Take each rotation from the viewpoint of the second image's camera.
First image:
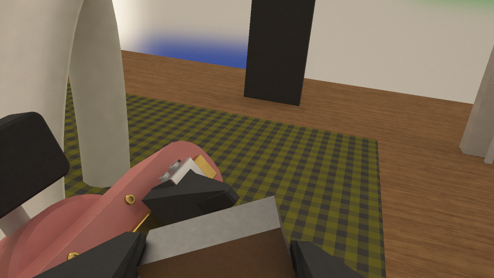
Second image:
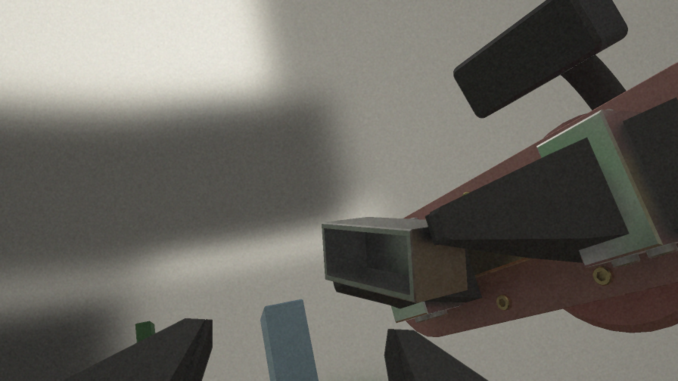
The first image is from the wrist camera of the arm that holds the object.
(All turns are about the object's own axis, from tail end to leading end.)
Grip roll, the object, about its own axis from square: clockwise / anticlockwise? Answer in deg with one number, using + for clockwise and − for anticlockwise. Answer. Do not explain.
21

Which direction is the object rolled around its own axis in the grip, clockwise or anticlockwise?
clockwise
